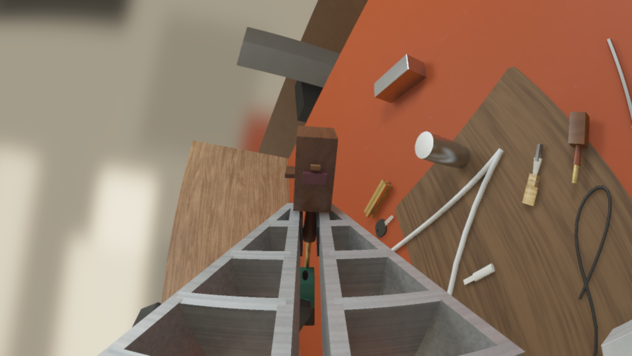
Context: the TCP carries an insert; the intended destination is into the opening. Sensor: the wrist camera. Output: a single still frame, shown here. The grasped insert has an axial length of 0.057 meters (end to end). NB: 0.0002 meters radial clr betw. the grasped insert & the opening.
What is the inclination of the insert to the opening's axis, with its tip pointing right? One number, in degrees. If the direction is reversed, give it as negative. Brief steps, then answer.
Tip at [307, 265]
50 mm back along its center line: [315, 151]
If it were straight, that would be at [305, 154]
The difference has a component of 10.1 px right
At about 2.94 px/mm, that's 10.1 / 2.94 = 3.4 mm
Its tail end leans asin(3.4 / 50) = 4° that way, so its tip points left
=> -4
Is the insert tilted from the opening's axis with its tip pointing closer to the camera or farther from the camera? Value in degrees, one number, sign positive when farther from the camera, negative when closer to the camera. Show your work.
Tip at [307, 265]
50 mm back along its center line: [315, 151]
If it were straight, that would be at [305, 154]
The difference has a component of 3.2 px farther from the camera
At about 1.06 px/mm, that's 3.2 / 1.06 = 3.0 mm
Its tail end leans asin(3.0 / 50) = 3° that way, so its tip points closer to the camera
=> -3
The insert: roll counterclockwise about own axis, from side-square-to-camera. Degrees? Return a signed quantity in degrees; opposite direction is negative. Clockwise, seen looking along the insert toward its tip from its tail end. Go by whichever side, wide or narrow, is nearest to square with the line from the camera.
3
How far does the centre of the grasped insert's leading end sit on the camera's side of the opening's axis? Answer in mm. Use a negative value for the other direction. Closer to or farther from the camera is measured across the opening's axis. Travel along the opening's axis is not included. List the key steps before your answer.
Tip at [307, 265], opening at [305, 275]
Gap along the axis ≈ 0.3 mm
Pushed straight in, it lands at [307, 265]
Its miss has a component of 9.5 px farther from the camera
Scale that way ≈ 1.65 px/mm
Offset = 9.5 / 1.65 = 5.8 mm
=> -5.8
